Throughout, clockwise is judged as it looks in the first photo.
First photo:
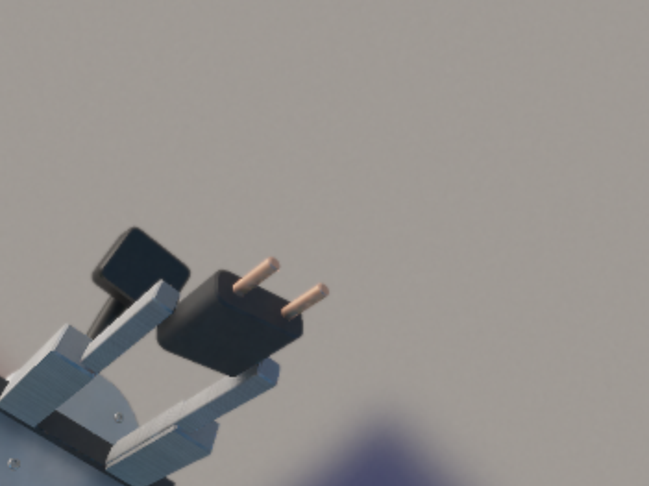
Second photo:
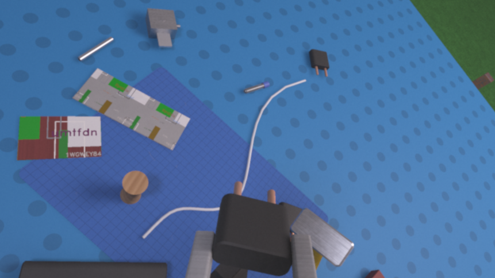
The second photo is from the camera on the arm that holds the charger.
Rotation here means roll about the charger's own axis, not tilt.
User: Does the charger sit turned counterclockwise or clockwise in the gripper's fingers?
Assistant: Counterclockwise
